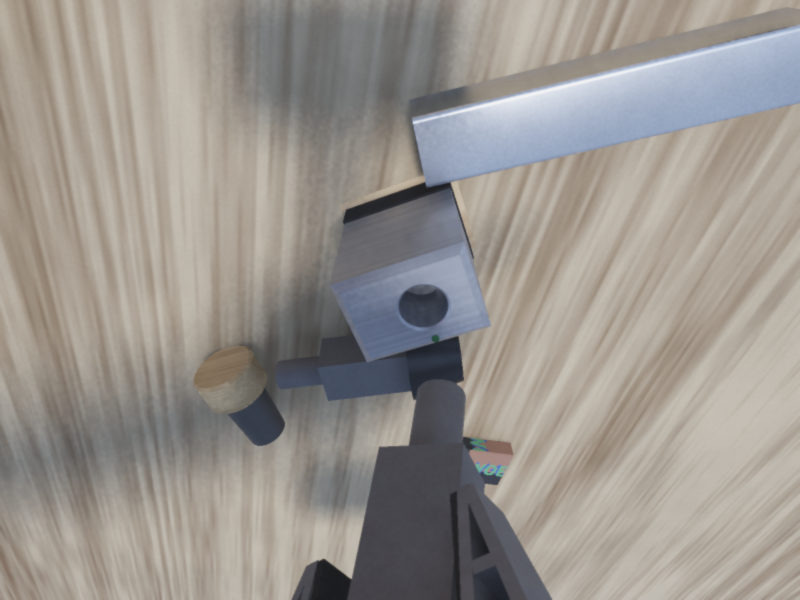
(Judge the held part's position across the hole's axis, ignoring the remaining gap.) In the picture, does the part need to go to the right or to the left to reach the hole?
It needs to go to the left.
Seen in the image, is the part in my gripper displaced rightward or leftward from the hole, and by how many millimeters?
Rightward, 2 mm
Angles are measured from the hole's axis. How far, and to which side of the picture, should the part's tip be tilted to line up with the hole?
10.5° to the left
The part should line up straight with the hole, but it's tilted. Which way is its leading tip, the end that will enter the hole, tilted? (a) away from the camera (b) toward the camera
b
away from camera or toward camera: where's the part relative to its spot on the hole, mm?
away from camera, 10 mm
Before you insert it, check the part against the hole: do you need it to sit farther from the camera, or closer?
Closer
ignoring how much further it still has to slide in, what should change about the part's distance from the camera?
make it closer
